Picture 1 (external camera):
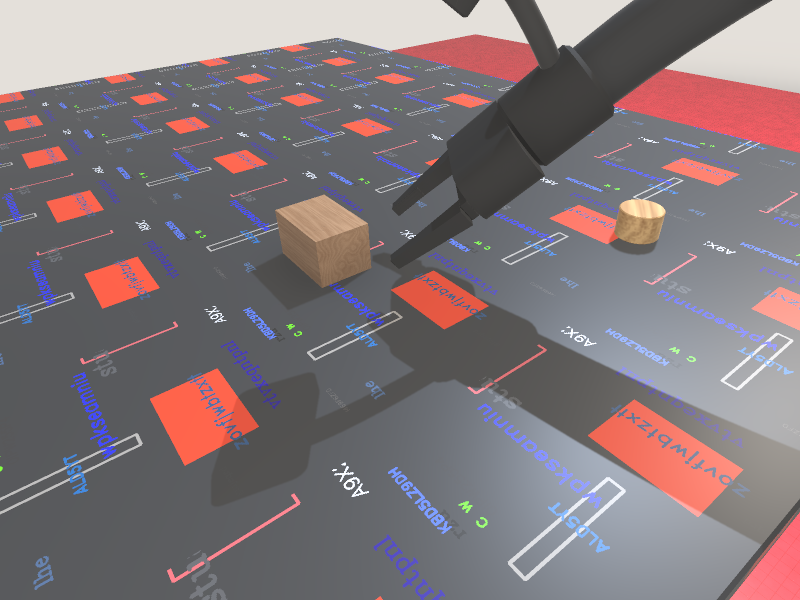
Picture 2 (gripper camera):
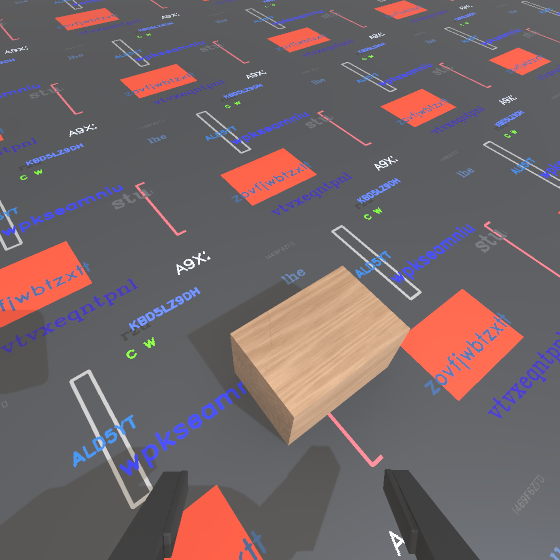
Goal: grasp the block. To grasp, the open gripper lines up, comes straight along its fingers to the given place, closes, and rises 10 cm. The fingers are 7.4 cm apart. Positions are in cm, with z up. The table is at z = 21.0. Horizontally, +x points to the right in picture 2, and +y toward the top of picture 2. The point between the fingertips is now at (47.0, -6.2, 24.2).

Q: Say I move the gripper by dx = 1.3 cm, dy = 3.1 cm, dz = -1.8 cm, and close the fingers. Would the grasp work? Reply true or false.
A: false

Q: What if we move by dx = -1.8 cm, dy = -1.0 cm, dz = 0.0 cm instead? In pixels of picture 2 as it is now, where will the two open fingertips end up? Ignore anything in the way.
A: (133, 512) and (339, 509)

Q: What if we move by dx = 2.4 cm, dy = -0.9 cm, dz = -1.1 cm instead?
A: (252, 513) and (441, 511)

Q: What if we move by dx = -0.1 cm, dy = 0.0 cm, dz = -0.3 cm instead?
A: (186, 481) and (377, 480)

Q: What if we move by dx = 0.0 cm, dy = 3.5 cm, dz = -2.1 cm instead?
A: (205, 407) and (361, 407)

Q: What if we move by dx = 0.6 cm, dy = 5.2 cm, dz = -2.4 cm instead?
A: (220, 376) and (366, 377)

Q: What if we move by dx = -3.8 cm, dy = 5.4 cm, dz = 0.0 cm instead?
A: (122, 348) and (284, 349)
